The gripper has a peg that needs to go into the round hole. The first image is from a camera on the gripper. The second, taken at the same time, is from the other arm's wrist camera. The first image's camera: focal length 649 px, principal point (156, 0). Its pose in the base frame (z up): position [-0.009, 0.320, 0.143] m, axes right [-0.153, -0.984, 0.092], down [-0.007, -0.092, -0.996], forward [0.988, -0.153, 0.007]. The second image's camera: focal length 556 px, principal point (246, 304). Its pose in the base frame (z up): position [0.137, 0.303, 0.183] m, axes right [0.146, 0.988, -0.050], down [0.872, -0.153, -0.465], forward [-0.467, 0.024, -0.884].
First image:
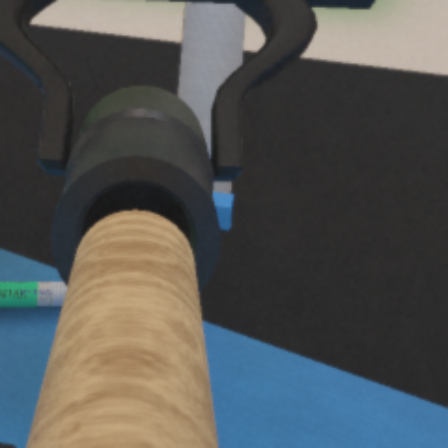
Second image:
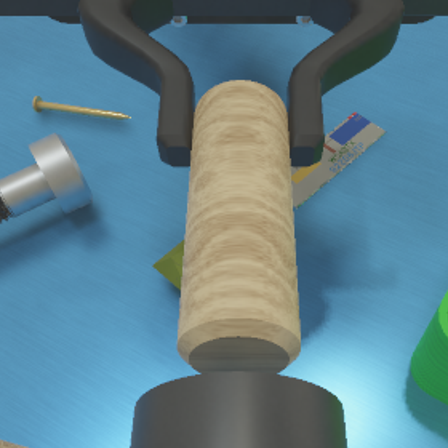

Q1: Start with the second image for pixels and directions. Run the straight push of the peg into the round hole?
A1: Yes. It's lined up and straight, so slide it straight in.
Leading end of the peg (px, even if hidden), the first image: (134, 263)
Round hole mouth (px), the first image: (135, 239)
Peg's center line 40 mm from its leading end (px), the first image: (124, 435)
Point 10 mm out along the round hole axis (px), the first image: (134, 265)
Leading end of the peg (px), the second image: (239, 360)
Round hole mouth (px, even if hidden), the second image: (239, 416)
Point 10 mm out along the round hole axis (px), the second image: (239, 357)
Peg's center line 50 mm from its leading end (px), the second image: (240, 148)
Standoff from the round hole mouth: 9.4 mm
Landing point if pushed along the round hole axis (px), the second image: (238, 416)
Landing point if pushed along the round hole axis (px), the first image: (136, 239)
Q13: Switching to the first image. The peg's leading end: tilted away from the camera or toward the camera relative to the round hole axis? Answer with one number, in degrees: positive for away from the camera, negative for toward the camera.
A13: 0
